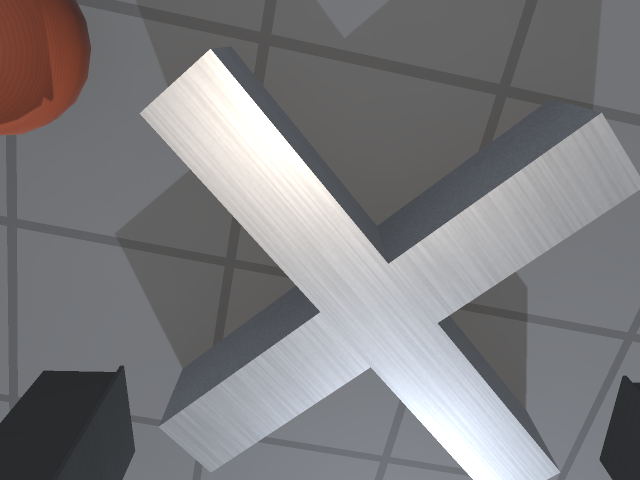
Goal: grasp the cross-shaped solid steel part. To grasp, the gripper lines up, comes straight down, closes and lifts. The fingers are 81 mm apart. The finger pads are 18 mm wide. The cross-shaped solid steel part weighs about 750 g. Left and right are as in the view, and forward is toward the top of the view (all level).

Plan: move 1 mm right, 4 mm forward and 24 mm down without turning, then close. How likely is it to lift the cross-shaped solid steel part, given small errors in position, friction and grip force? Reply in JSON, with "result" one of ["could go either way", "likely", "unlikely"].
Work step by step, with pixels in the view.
Open fingertips: (171, 318) and (560, 326)
Their height above the table: 28 mm
Way in: clear.
Between the pads: nothing. They close 5 mm short of it.
Answer: {"result": "unlikely"}

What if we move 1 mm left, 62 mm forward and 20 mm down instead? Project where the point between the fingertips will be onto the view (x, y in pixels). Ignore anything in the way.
(367, 15)

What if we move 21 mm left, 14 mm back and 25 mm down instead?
(263, 389)

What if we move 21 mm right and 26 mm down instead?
(458, 333)
